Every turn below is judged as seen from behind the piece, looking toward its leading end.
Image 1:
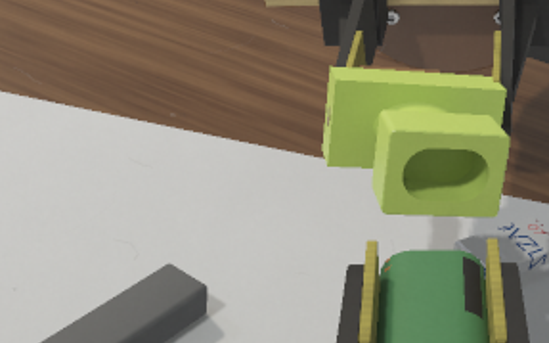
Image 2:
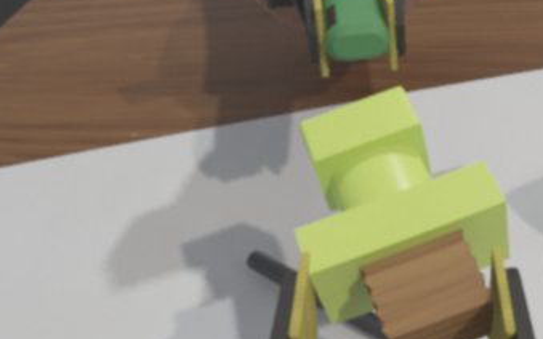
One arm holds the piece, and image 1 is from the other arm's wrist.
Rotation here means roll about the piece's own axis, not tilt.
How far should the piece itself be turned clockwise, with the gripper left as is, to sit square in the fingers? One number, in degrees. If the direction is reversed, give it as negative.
8
